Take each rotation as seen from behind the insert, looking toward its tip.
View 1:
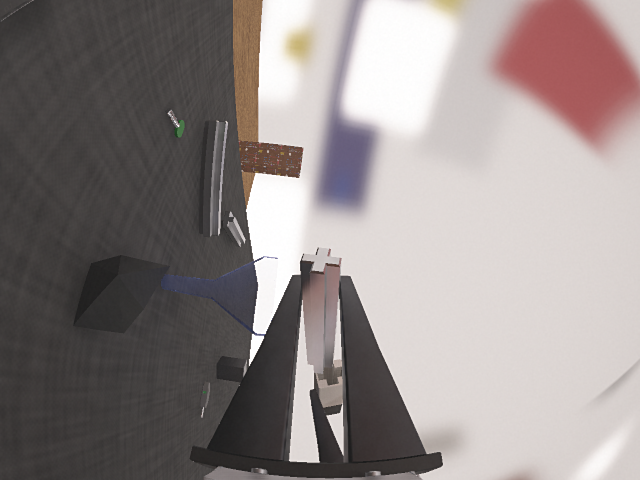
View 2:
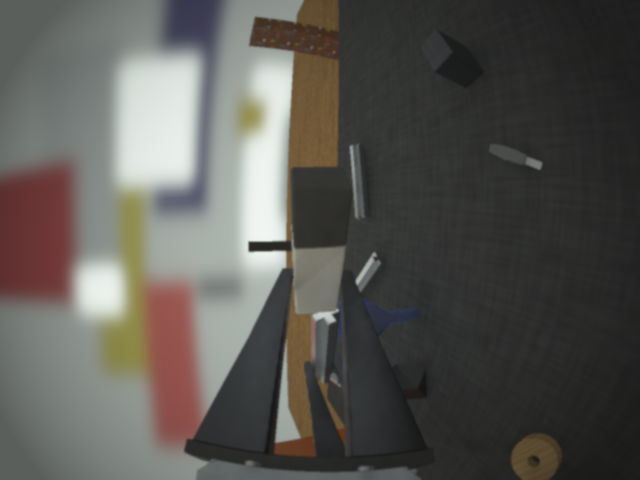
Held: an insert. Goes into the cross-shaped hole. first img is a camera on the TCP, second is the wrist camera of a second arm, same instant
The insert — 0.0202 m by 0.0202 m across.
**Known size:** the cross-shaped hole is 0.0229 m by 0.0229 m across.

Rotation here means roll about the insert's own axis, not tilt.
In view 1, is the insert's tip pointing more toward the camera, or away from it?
away
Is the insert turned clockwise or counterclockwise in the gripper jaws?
clockwise
